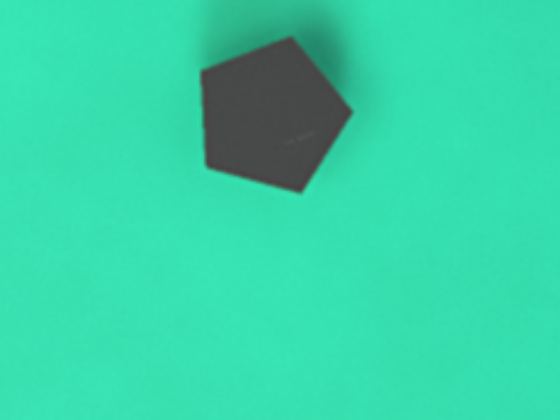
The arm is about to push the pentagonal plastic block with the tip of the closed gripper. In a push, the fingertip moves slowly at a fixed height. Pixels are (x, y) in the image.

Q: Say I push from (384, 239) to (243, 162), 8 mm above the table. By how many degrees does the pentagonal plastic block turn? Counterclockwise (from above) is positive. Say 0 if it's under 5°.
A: -61
